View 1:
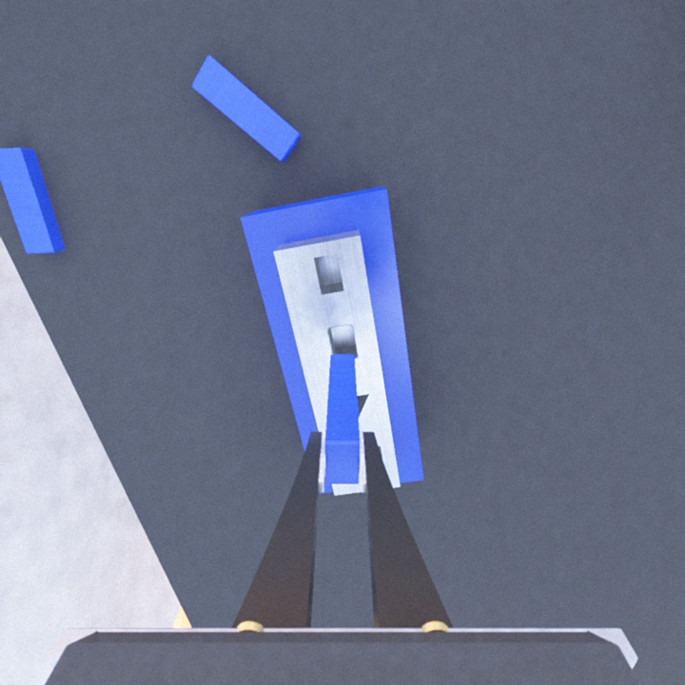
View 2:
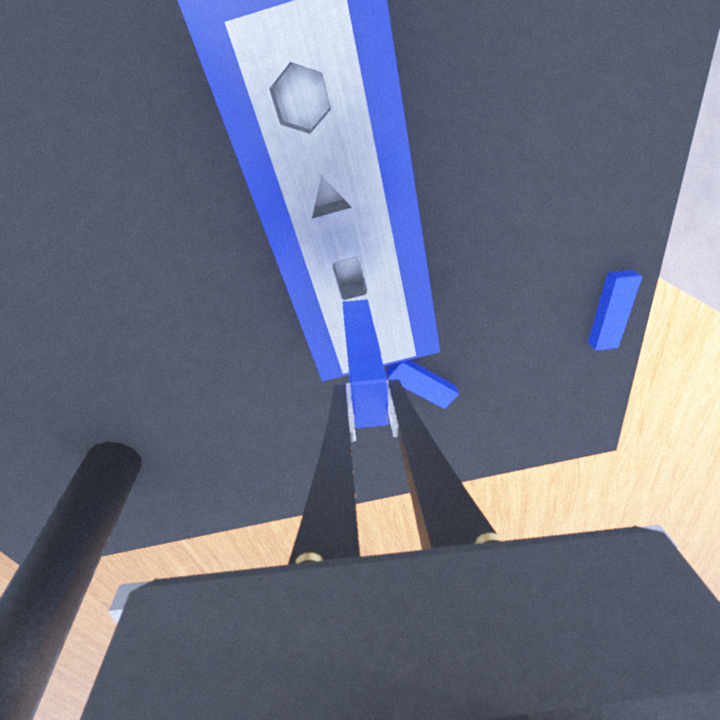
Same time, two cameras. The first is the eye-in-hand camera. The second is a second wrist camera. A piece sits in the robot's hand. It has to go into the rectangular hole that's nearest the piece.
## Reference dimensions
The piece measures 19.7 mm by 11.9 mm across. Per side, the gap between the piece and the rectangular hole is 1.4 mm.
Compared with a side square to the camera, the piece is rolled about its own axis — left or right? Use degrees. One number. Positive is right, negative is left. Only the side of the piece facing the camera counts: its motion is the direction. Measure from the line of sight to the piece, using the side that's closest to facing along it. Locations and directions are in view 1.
0.0
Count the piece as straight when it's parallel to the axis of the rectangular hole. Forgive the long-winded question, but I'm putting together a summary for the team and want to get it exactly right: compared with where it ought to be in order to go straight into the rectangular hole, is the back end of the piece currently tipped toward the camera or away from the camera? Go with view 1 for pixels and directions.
Away
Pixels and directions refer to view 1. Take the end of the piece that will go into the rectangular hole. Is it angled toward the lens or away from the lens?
Toward the lens
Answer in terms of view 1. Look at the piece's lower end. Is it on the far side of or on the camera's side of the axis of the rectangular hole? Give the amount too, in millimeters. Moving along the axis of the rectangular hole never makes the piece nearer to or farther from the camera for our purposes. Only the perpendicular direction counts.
Camera's side, 2 mm
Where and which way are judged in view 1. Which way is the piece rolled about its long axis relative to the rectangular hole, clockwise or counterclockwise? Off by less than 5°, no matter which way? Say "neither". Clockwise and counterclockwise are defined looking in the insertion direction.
Clockwise
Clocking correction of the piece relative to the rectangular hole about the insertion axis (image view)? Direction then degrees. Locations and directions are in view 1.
CCW 10.3 deg
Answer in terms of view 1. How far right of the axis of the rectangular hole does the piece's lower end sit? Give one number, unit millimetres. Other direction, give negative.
0
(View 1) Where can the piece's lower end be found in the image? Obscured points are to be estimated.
[342, 371]
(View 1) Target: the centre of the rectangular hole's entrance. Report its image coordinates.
[342, 344]
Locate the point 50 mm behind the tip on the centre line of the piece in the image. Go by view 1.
[342, 437]
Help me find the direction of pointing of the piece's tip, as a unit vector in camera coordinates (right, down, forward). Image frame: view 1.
[0.00, -0.44, 0.90]
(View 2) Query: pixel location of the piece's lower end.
[356, 318]
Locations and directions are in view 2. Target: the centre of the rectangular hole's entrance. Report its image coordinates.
[350, 280]
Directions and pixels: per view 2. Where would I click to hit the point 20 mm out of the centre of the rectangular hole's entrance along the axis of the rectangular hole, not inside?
[353, 296]
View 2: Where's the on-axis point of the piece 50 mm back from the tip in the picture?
[366, 380]
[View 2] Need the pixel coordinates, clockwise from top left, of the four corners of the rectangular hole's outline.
[331, 264], [358, 257], [368, 294], [342, 301]
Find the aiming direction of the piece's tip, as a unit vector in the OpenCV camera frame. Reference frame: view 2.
[-0.08, -0.54, 0.84]
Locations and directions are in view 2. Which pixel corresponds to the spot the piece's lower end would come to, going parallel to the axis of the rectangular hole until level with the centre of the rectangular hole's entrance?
[350, 284]
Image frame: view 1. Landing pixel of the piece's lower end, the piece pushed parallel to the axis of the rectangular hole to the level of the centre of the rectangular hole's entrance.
[343, 340]
